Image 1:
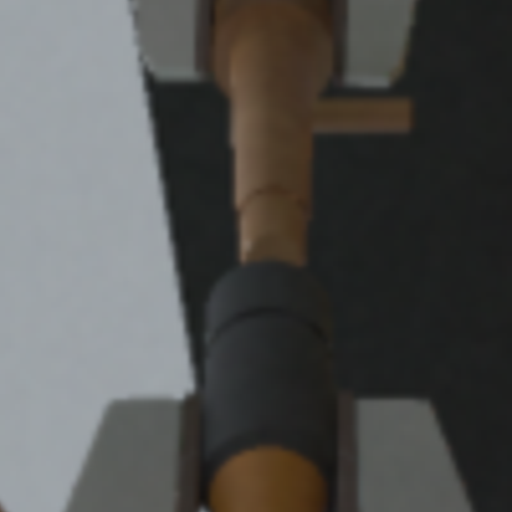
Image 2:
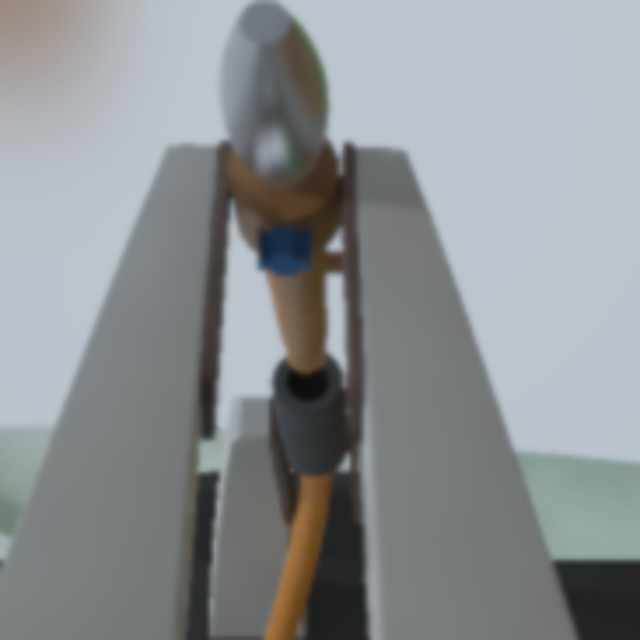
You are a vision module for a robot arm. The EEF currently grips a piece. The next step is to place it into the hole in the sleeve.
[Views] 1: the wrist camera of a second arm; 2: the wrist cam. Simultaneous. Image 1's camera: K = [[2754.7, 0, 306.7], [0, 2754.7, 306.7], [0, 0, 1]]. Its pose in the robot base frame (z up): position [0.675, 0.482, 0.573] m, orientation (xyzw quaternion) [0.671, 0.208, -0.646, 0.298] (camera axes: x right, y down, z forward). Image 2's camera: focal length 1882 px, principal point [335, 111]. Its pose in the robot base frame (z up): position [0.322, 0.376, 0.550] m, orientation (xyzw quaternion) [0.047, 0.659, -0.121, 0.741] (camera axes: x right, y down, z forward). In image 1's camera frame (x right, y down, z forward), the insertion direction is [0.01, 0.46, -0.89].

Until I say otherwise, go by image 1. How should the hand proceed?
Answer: It's lined up and straight, so guide it straight in.
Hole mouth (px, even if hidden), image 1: [269, 312]
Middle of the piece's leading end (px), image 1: [272, 258]
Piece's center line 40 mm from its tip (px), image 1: [272, 42]
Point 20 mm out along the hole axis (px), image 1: [269, 186]
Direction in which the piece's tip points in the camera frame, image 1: [0.01, 0.46, -0.89]
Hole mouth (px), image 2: [307, 380]
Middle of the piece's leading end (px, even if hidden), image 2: [306, 354]
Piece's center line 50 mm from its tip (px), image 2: [280, 148]
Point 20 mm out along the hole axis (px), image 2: [299, 314]
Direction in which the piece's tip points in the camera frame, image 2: [0.03, 0.47, 0.88]
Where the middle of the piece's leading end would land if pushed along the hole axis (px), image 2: [310, 380]
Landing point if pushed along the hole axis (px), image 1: [272, 312]
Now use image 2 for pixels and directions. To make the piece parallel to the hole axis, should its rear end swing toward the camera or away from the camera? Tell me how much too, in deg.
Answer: 0°
